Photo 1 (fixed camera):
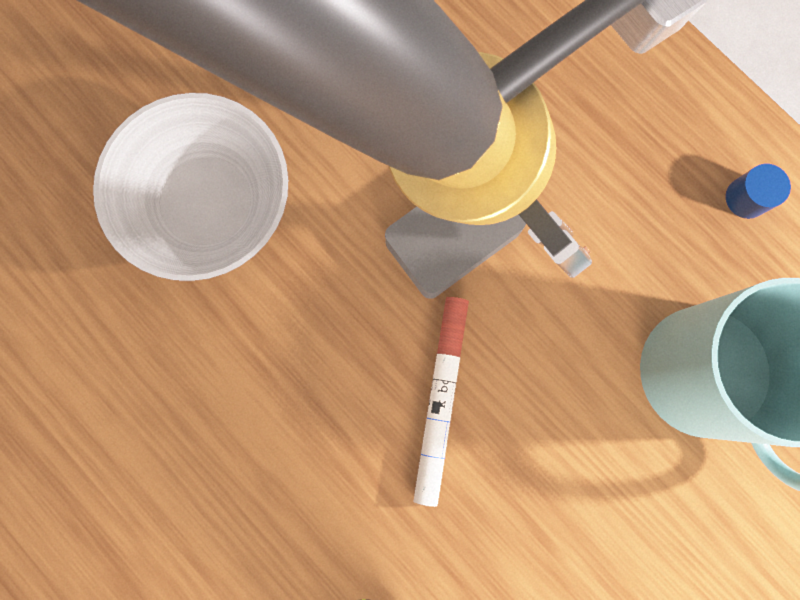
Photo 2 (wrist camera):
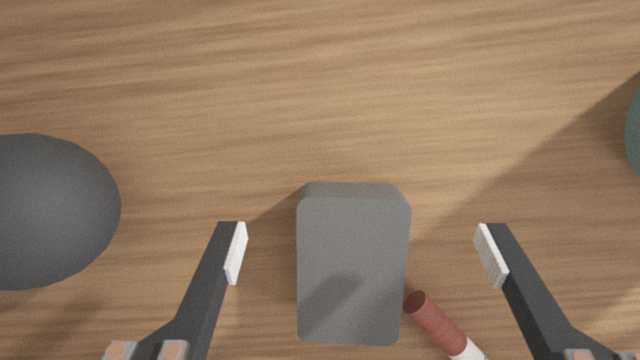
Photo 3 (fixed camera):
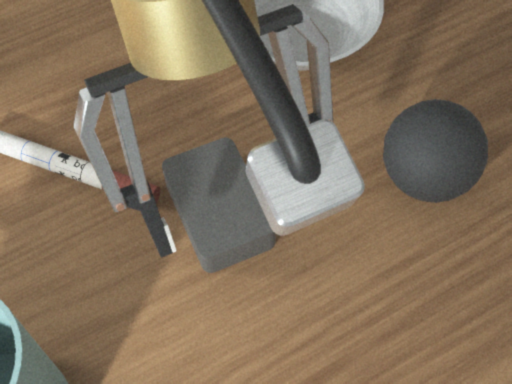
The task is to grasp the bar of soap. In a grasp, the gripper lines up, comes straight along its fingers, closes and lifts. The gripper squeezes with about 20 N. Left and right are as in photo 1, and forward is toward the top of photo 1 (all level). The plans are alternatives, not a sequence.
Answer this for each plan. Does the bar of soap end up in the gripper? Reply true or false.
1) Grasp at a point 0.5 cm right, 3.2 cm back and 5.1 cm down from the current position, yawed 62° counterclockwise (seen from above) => false
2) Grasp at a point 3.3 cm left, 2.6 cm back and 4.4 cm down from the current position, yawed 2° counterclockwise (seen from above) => true
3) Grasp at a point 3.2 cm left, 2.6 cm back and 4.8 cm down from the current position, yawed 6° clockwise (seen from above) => true
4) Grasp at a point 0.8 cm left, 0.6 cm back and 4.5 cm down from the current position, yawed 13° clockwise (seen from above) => true
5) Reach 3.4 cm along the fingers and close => false
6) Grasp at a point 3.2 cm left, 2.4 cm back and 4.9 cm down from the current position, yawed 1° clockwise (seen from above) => true
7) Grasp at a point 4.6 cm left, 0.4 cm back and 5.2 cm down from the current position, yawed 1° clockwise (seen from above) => false
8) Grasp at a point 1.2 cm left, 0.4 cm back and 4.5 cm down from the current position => true
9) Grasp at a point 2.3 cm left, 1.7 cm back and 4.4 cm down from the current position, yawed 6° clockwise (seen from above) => true
